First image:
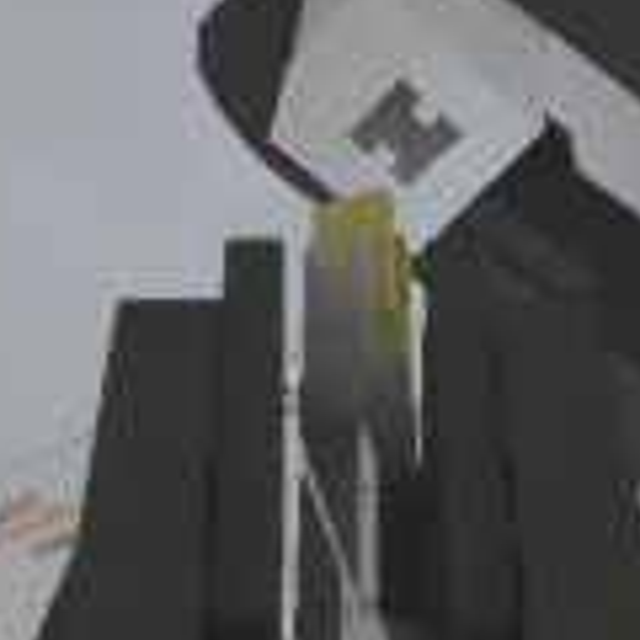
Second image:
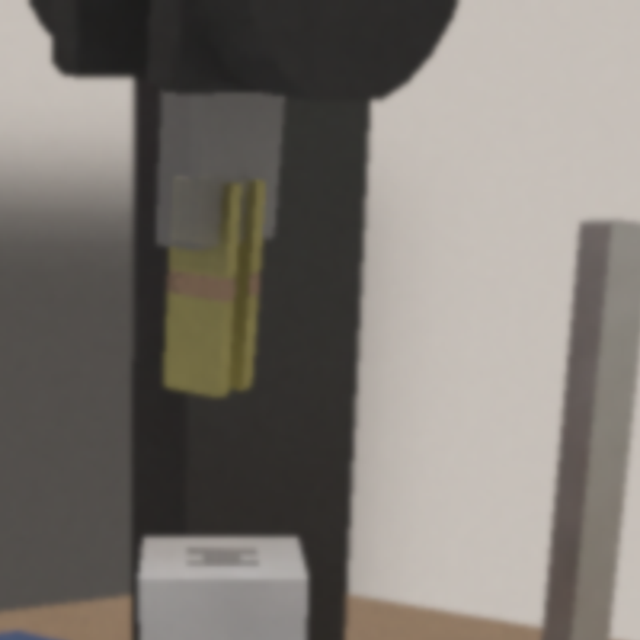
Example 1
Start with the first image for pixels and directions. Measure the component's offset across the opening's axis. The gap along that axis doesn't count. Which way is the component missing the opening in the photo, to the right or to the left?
It's missing it to the left.
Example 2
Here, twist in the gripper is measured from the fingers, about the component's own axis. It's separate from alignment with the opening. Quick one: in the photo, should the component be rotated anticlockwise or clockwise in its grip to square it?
It should be rotated clockwise in its grip.
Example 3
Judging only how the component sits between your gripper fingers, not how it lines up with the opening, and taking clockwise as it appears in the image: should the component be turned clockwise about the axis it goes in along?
Yes
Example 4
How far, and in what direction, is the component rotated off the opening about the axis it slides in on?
32 degrees clockwise
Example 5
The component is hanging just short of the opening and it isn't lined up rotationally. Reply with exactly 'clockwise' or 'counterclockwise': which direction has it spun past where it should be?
clockwise
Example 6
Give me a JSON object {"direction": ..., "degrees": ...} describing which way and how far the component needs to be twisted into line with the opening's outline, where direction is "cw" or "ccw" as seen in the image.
{"direction": "ccw", "degrees": 32}
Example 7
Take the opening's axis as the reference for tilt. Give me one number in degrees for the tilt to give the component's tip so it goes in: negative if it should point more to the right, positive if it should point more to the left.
-5°
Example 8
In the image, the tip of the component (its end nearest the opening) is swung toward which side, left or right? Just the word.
left
